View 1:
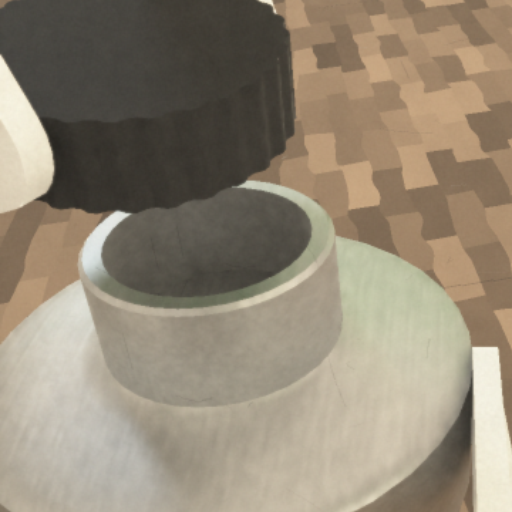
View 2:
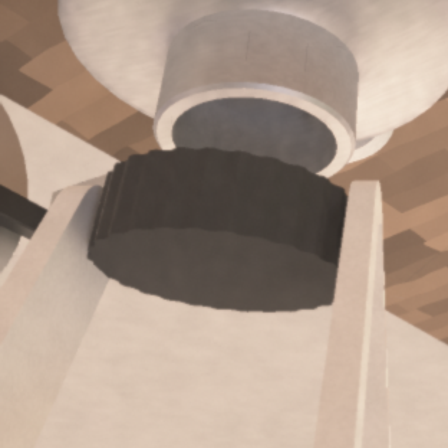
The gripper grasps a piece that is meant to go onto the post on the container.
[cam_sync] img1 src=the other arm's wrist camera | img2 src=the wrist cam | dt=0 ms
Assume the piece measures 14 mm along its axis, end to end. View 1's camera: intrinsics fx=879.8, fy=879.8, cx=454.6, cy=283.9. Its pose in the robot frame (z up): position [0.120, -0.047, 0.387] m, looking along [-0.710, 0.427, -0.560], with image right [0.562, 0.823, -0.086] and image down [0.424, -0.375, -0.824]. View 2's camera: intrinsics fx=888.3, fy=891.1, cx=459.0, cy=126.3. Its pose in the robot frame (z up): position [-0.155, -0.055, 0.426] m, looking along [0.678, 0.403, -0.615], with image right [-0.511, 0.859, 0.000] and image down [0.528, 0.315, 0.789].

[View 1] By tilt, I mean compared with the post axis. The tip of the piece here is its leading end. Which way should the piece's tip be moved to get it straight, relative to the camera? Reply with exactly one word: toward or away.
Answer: toward
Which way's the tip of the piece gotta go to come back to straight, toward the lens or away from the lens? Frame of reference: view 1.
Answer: Toward
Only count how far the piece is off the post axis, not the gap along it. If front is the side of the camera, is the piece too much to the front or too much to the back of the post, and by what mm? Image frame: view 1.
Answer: Too much to the back, 6 mm.
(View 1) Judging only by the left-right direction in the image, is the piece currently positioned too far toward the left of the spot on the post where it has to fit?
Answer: Yes
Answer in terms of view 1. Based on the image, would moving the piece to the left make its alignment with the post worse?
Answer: Yes
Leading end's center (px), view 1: (144, 124)
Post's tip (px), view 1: (208, 237)
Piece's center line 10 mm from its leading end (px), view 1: (131, 64)
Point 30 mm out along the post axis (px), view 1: (174, 59)
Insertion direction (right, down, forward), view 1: [0.00, 0.82, 0.58]
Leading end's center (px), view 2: (236, 202)
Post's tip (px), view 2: (255, 143)
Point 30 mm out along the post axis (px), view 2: (238, 280)
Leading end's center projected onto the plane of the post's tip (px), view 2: (246, 120)
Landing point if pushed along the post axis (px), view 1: (166, 226)
